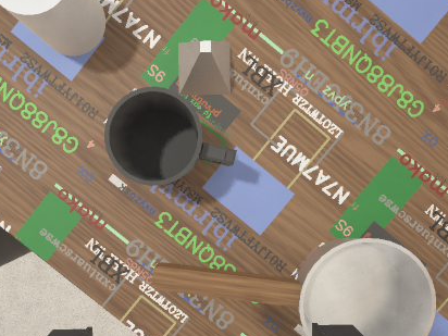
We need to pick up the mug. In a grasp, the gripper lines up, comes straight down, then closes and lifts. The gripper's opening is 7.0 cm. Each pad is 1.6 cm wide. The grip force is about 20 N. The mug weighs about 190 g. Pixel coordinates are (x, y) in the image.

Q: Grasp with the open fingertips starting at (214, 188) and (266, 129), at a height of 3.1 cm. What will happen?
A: It slips out as the fingers close.
